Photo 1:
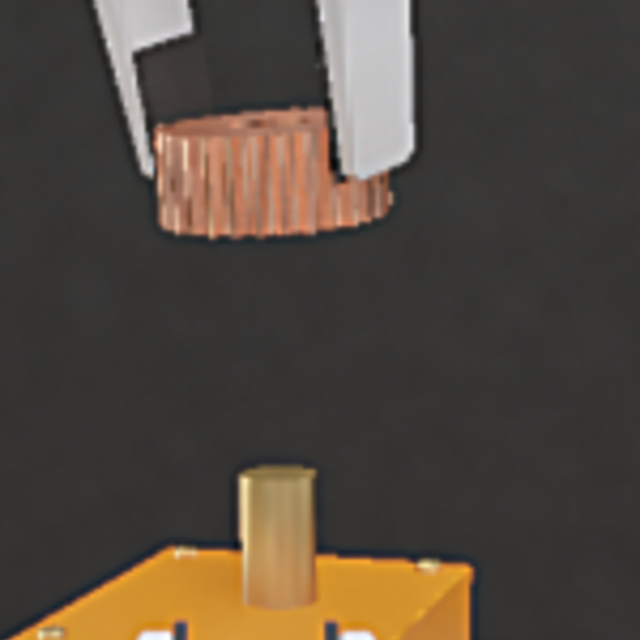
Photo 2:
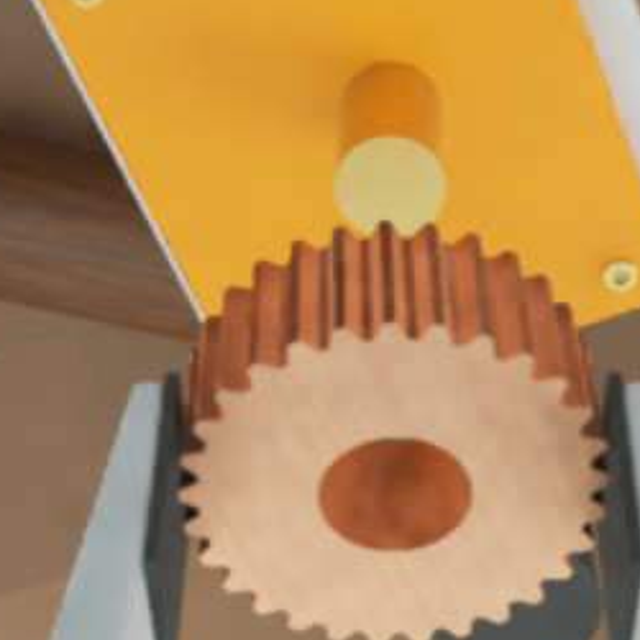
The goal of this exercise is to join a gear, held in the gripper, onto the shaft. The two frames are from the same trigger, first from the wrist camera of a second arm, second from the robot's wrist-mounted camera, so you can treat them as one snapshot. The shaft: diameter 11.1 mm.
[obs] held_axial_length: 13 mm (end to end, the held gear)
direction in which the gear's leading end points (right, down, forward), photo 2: [-0.03, -0.62, 0.79]
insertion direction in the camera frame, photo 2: [0.00, -0.53, 0.85]
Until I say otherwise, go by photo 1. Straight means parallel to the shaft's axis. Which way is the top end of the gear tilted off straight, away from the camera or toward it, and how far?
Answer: Toward the camera, 6 degrees
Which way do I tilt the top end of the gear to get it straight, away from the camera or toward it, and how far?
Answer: Away from the camera, 6 degrees
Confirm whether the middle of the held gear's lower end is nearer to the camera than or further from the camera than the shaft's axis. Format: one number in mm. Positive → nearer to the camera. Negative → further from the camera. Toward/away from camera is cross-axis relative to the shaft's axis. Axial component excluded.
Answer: -0.1
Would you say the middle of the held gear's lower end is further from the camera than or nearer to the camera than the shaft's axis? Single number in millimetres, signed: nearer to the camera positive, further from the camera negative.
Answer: -0.1
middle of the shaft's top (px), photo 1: (278, 473)
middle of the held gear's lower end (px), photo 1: (275, 216)
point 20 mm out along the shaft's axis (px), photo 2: (389, 285)
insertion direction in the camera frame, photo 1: [0.02, 0.97, 0.25]
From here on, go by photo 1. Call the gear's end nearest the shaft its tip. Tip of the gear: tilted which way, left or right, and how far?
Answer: 3° to the right
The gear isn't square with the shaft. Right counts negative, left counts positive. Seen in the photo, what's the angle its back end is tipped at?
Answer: 3°
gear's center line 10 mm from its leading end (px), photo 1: (271, 145)
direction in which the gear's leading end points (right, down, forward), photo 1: [0.07, 0.93, 0.35]
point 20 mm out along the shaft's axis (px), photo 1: (276, 338)
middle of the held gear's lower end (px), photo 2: (390, 388)
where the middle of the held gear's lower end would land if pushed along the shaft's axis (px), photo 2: (390, 186)
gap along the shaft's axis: 37.4 mm
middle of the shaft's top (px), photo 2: (390, 187)
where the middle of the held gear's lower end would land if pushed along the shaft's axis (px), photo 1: (279, 473)
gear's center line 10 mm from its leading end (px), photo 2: (393, 469)
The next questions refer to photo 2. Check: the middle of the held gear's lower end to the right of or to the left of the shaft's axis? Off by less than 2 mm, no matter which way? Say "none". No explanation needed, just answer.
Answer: none
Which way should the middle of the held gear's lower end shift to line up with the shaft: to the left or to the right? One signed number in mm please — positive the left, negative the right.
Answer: 0.0
